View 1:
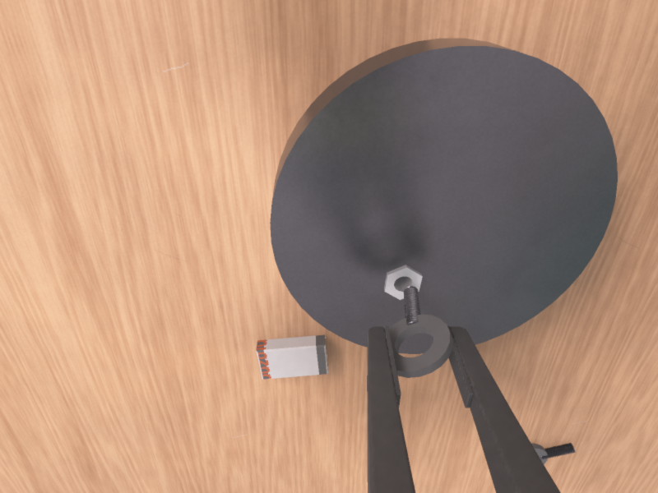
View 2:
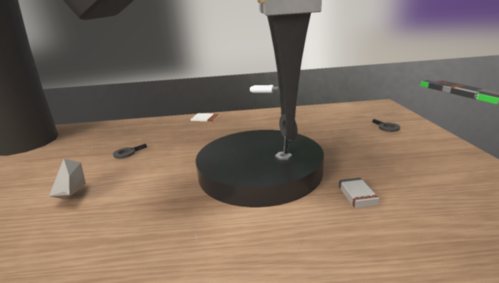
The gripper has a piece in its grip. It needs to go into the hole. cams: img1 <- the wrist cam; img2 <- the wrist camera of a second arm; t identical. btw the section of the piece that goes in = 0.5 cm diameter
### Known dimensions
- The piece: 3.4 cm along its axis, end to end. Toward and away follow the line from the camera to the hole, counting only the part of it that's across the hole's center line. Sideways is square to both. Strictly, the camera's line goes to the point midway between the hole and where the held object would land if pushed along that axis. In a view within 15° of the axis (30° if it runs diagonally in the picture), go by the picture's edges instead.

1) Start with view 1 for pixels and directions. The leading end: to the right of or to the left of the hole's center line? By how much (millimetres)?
Right, 2 mm
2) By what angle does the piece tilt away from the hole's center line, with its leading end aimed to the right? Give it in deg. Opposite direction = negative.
9
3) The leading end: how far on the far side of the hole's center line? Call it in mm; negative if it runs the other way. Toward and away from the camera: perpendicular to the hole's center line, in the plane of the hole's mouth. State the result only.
3
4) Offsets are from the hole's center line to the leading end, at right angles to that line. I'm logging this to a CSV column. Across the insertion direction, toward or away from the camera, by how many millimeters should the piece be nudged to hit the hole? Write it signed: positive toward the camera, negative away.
3
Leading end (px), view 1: (410, 291)
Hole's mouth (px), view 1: (403, 284)
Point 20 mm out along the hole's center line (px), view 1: (417, 325)
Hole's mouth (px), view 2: (283, 154)
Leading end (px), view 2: (286, 152)
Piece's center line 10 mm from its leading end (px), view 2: (287, 142)
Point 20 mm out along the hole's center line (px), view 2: (283, 131)
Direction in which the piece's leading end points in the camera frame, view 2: [0.00, 0.83, 0.55]
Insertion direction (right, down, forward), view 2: [0.06, 0.90, 0.42]
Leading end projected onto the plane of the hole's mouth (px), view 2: (286, 153)
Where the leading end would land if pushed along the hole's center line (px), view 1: (410, 290)
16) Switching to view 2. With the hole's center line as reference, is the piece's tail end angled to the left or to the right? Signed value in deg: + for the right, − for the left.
4
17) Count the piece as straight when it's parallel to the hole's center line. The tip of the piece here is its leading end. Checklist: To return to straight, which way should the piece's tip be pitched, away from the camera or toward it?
The tip should be pitched 8° toward the camera.
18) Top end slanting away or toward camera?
toward
